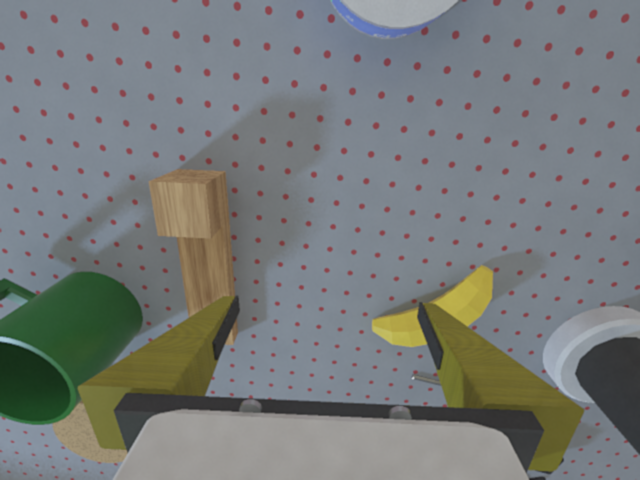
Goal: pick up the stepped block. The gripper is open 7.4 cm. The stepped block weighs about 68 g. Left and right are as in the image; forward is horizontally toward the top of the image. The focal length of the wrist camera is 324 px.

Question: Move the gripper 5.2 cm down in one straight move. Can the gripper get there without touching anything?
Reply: Yes

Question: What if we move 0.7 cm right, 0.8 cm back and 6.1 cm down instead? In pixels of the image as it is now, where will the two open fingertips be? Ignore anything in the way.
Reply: [280, 256] and [404, 260]

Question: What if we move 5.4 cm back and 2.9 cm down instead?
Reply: [262, 353] and [394, 359]

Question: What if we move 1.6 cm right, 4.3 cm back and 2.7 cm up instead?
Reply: [271, 437] and [462, 446]

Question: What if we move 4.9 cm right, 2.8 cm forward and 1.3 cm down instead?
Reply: [359, 230] and [541, 235]

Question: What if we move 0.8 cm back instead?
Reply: [241, 318] and [415, 325]

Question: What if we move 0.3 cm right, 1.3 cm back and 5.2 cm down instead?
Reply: [271, 270] and [399, 274]

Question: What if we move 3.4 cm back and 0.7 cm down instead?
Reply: [250, 354] and [405, 361]

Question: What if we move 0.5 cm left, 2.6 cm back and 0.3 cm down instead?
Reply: [235, 347] and [398, 354]
